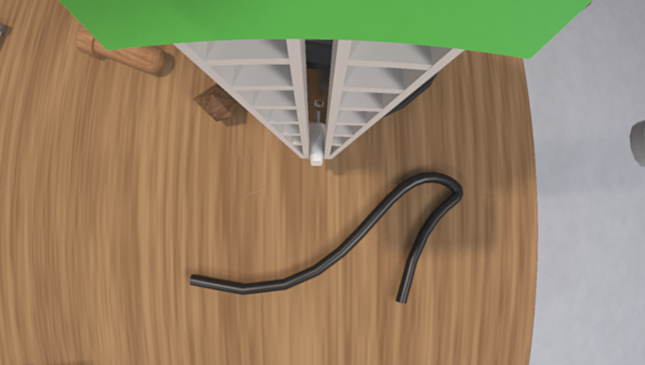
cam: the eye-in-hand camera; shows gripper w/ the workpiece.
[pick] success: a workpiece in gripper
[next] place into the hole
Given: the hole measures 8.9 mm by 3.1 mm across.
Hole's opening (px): [319, 103]
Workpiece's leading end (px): [317, 113]
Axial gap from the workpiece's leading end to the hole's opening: 0.0053 m
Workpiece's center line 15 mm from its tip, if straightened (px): [312, 143]
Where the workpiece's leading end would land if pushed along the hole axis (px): [319, 103]
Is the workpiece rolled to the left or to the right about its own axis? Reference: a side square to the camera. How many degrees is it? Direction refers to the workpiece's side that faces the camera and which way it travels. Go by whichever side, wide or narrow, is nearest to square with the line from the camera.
0°
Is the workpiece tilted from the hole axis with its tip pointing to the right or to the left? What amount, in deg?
8° left
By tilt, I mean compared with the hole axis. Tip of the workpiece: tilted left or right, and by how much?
Left by 8°
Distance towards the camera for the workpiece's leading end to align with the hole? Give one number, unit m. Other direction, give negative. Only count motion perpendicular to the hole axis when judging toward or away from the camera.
-0.0009
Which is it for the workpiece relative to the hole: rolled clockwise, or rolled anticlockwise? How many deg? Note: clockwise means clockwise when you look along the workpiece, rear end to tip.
2° anticlockwise
